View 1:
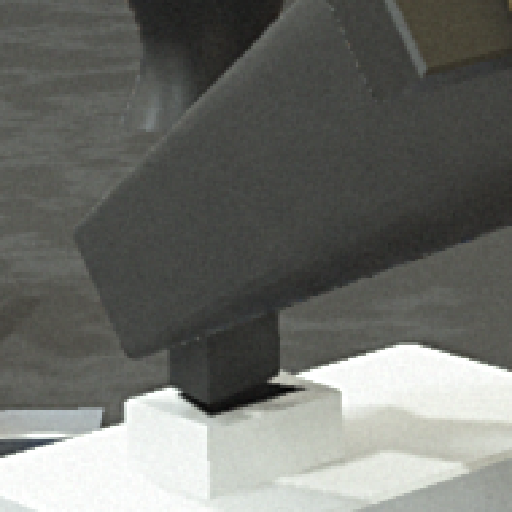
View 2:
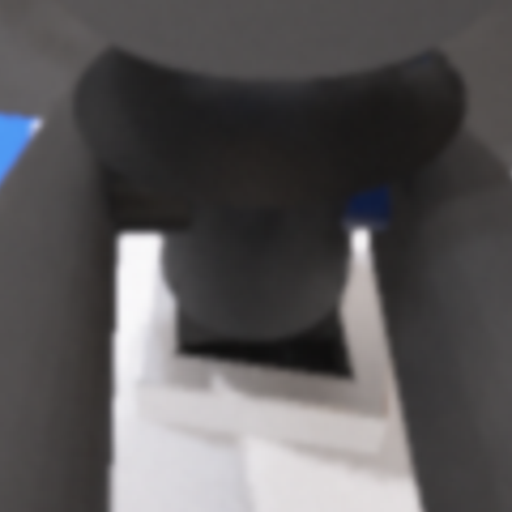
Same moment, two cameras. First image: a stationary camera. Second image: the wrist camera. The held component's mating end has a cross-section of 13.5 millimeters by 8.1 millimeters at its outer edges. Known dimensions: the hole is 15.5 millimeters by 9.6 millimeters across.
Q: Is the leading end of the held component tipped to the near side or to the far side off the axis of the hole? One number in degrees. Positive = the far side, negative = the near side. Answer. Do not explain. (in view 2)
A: 0

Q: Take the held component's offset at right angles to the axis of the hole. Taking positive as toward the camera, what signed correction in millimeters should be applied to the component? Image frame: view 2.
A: +1 mm

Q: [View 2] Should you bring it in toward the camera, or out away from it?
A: In toward the camera

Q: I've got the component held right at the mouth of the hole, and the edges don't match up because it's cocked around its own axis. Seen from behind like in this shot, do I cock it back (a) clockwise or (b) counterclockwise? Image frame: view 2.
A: a

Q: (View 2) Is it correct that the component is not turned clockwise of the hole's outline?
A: Yes
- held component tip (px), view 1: (219, 384)
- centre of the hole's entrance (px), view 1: (234, 393)
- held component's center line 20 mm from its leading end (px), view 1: (215, 222)
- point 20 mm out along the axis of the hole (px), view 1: (230, 231)
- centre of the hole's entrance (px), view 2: (269, 315)
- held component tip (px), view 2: (251, 298)
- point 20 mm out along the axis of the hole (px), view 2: (280, 210)
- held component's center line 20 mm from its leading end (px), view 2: (260, 190)
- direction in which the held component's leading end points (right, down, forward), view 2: [0.04, 0.56, 0.83]
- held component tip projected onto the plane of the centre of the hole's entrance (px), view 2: (250, 304)
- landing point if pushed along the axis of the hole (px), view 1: (219, 395)

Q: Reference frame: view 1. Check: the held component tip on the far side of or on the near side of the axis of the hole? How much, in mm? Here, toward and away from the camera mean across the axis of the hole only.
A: 1 mm to the near side
